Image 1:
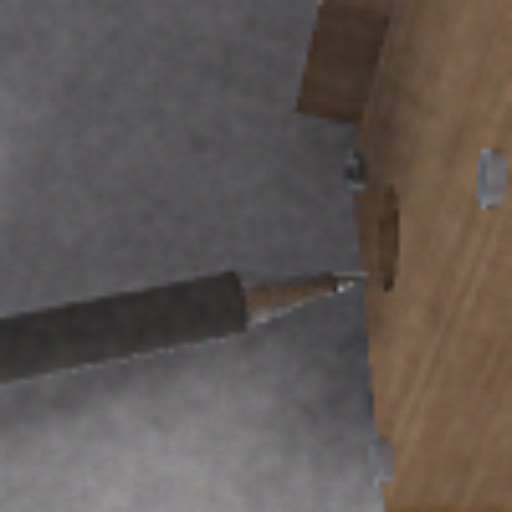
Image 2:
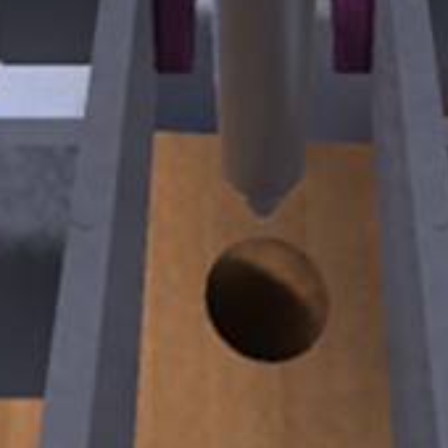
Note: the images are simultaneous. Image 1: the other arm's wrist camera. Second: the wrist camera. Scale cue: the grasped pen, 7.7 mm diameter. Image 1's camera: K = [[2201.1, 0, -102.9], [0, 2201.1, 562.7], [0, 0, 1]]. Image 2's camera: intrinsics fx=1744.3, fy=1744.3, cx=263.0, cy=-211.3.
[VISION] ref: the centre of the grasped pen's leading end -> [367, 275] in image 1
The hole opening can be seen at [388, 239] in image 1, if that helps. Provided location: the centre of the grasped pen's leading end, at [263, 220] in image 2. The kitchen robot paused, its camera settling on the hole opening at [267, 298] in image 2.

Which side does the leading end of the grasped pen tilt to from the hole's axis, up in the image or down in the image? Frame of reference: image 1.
up

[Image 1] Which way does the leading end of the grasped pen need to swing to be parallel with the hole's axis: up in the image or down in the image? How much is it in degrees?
down, 11°

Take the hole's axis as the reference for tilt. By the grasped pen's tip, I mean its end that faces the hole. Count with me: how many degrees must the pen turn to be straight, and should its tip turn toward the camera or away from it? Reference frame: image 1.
8 degrees, toward the camera.

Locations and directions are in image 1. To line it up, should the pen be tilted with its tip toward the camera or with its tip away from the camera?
Tilt it 8° with its tip toward the camera.

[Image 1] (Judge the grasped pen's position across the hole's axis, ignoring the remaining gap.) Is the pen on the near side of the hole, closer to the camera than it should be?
No

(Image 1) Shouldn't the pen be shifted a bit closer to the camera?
Yes

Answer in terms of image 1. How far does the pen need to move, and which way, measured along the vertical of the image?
4.1 mm toward the top

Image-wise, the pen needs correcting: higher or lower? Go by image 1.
Higher
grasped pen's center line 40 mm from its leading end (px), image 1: [31, 344]
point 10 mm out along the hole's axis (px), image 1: [299, 240]
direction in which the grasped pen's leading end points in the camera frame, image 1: [0.98, -0.21, 0.07]
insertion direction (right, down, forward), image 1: [1.00, -0.01, -0.03]
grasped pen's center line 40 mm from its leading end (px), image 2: [263, 34]
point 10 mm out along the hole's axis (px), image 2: [292, 262]
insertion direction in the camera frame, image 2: [-0.23, 0.56, 0.80]
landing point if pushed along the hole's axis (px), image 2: [260, 224]
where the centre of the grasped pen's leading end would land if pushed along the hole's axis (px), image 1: [378, 275]

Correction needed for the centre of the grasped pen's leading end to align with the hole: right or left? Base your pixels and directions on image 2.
right
